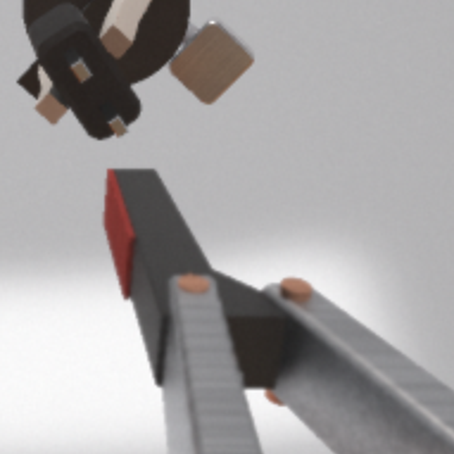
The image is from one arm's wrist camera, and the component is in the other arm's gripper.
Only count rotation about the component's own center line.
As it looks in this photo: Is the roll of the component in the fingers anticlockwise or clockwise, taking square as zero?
clockwise

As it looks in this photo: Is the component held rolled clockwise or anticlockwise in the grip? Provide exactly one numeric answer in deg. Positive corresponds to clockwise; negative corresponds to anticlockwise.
16

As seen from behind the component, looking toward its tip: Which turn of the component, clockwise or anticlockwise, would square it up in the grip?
clockwise

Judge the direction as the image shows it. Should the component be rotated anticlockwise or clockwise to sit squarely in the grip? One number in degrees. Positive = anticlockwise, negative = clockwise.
16

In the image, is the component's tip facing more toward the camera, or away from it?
toward
